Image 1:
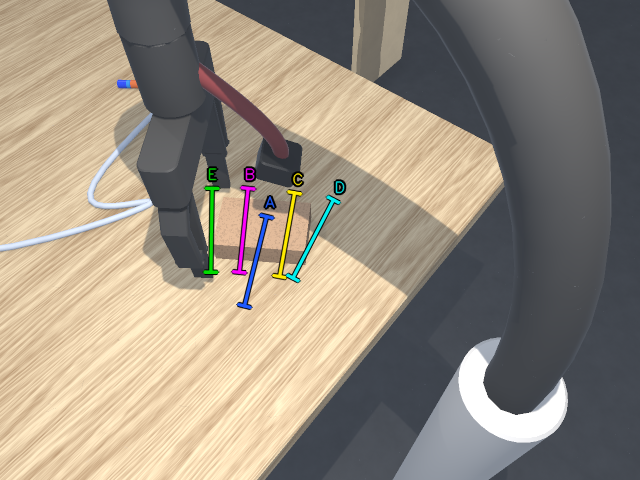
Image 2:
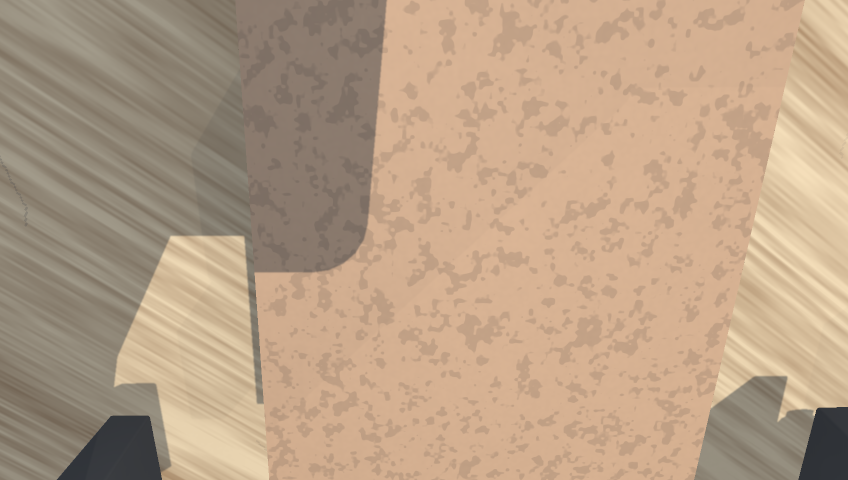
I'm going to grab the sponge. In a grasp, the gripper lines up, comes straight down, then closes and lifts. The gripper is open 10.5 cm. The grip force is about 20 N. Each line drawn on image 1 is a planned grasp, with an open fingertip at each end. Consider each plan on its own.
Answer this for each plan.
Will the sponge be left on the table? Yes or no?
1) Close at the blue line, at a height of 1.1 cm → Yes
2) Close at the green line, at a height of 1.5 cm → Yes
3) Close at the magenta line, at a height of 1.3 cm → No
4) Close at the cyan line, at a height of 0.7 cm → Yes
